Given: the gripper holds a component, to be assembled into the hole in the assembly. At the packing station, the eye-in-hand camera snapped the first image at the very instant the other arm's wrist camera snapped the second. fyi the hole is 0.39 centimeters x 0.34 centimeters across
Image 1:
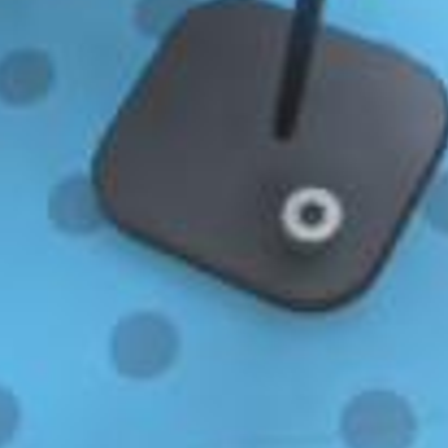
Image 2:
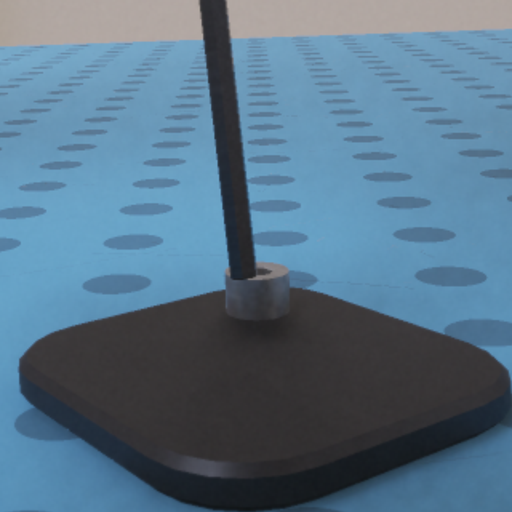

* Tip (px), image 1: x=282, y=131
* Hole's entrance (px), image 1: x=311, y=214
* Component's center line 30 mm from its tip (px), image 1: x=305, y=22
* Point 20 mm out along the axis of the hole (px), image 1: x=306, y=141
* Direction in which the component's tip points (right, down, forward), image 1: [0.00, 0.28, 0.96]
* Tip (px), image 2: x=244, y=277
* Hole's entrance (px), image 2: x=256, y=270
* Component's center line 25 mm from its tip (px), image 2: x=217, y=43
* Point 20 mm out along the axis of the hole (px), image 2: x=251, y=100
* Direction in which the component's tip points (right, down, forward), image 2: [0.11, 0.99, 0.02]
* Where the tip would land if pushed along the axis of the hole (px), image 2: x=245, y=301
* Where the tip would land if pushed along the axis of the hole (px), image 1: x=283, y=140
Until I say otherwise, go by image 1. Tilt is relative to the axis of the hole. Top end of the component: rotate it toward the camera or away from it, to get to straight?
Away
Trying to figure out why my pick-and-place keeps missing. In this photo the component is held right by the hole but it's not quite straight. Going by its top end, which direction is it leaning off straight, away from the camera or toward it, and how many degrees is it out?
Toward the camera, 6°
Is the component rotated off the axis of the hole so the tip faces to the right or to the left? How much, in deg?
Left, 7°
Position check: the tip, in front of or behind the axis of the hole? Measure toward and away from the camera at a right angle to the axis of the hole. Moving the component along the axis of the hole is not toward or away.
Behind
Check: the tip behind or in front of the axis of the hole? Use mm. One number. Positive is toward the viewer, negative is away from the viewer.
-11
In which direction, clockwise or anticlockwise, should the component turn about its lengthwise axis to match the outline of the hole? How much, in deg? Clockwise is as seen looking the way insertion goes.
Can't tell exactly from this view: probably between 33° clockwise and 2° clockwise. I'd look again from closer, or from another side.
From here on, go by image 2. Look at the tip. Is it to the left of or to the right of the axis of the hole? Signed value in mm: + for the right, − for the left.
-1
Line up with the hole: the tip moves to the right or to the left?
Right
